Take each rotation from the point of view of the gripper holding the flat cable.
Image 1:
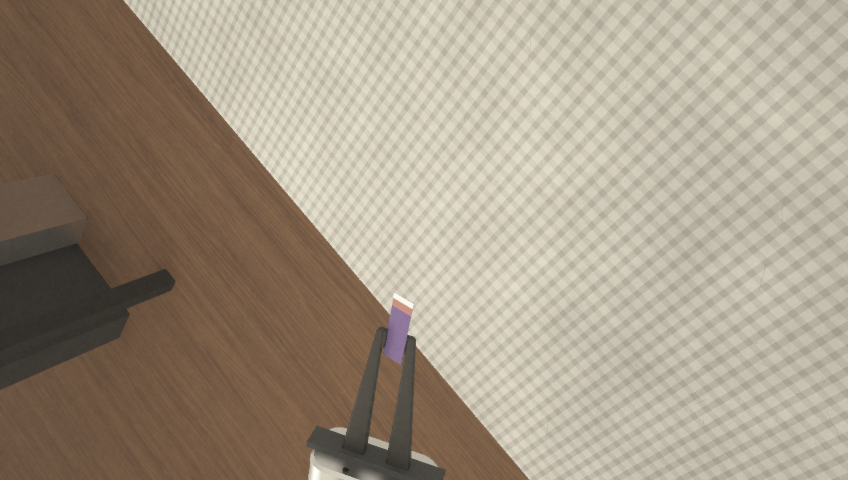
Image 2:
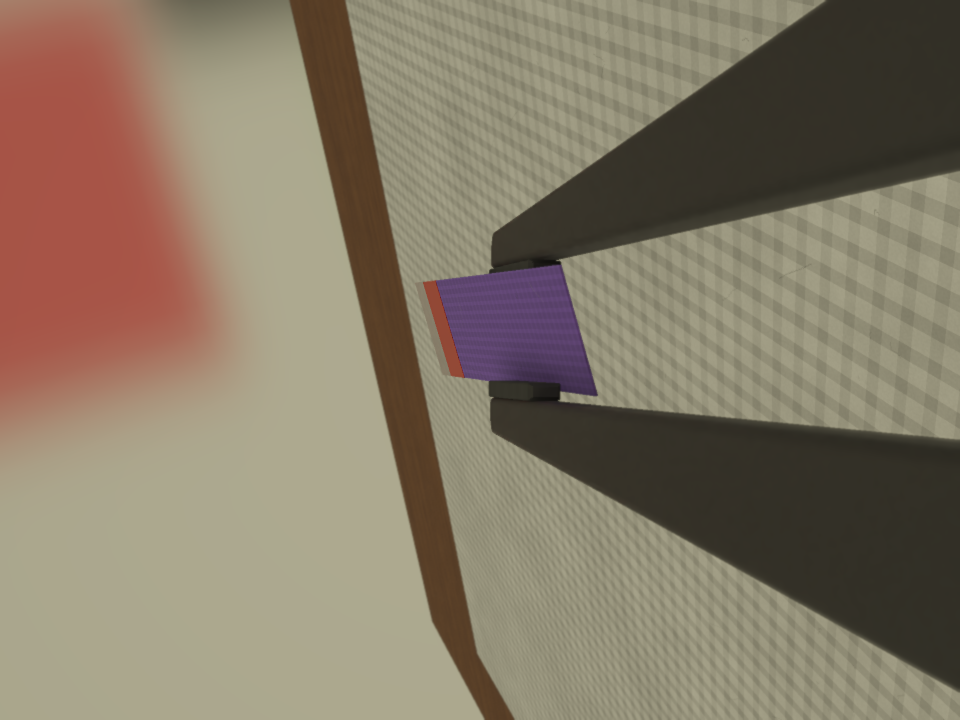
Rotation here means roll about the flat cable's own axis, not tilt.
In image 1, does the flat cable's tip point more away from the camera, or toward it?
Toward
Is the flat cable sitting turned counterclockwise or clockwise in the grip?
Counterclockwise
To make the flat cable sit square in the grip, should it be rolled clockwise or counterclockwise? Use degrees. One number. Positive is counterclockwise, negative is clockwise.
-19
